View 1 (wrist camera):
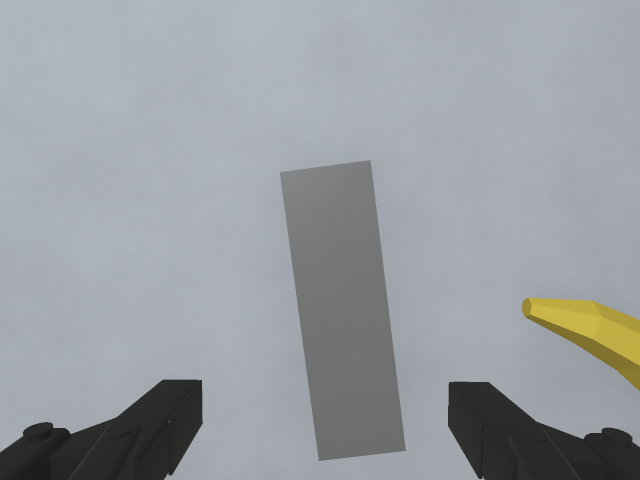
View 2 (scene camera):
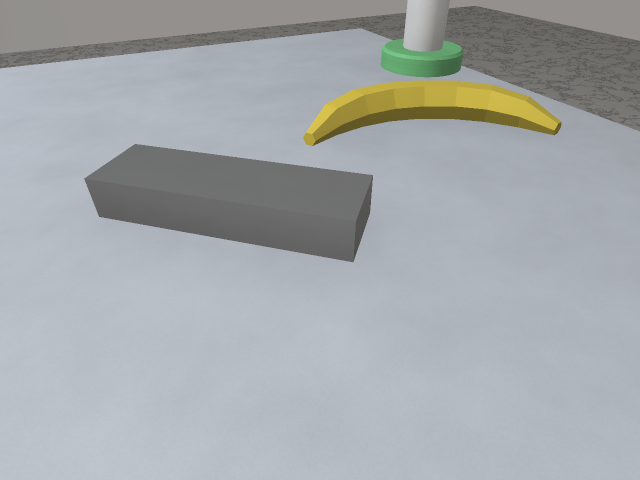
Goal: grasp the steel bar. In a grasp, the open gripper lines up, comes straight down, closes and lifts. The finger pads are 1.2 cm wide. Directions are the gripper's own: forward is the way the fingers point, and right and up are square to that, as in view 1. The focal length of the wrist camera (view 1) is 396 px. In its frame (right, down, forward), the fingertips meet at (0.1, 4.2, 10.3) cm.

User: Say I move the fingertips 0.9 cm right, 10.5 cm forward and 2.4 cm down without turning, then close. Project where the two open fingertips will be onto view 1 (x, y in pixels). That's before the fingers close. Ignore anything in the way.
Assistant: (282, 353) and (403, 354)

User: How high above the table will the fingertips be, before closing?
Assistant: 1.6 cm

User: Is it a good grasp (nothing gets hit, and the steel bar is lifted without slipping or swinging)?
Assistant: No.

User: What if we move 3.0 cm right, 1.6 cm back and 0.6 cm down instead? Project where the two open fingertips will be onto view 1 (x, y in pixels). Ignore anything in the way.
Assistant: (316, 463) and (609, 466)

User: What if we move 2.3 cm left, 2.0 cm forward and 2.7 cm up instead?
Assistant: (148, 285) and (355, 286)

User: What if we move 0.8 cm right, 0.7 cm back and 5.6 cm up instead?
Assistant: (223, 182) and (497, 182)

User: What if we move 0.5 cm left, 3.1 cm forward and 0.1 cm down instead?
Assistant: (215, 362) and (405, 364)

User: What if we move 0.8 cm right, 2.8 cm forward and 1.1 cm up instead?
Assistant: (250, 329) and (446, 330)

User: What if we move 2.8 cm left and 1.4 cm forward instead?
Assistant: (122, 379) and (337, 381)

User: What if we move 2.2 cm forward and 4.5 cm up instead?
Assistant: (222, 225) and (429, 226)

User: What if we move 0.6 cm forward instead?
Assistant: (208, 392) and (441, 394)
